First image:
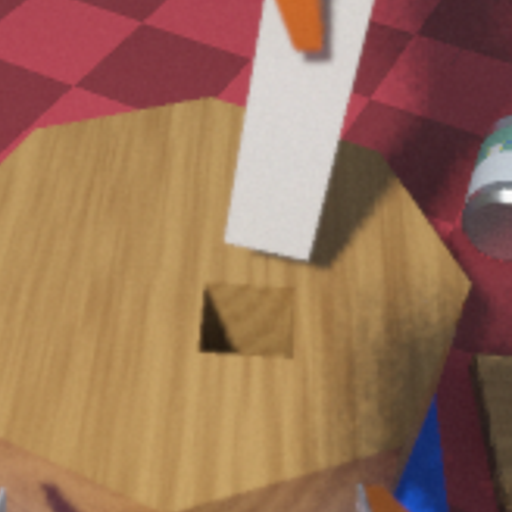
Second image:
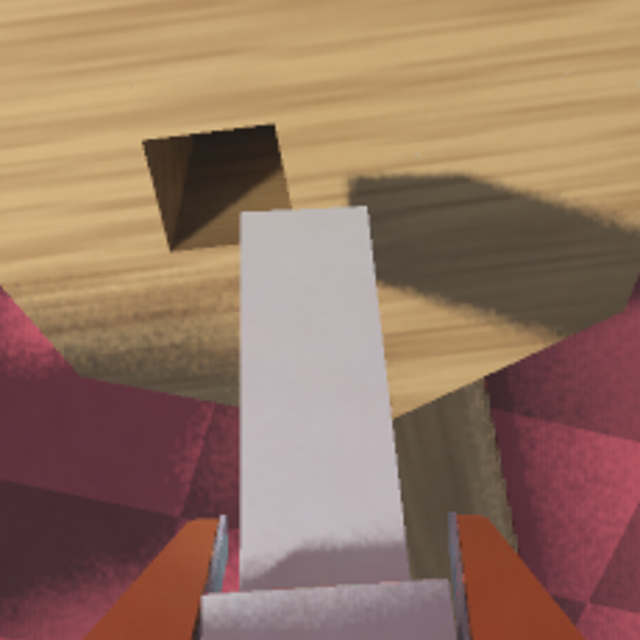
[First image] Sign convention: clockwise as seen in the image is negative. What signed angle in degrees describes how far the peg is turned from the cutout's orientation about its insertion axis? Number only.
-8
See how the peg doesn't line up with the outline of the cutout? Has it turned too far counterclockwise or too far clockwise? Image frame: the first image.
clockwise
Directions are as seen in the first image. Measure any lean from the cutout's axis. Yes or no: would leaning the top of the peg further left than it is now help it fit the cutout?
yes
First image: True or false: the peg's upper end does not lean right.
false
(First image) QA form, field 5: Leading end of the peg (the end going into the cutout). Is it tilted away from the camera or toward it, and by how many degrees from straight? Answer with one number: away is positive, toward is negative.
-3°
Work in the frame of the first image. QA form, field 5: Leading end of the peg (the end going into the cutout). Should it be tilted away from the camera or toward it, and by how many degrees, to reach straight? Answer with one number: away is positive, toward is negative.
3°
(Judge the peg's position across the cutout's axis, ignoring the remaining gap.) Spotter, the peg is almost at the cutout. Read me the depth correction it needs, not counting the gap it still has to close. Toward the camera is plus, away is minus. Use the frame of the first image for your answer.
+11.0 mm
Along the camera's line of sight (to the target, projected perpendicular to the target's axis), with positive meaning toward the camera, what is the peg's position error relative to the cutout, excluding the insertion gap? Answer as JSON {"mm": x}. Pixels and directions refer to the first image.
{"mm": -11.0}
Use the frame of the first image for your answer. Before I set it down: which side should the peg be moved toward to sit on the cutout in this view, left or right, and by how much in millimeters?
Left, 2.7 millimeters
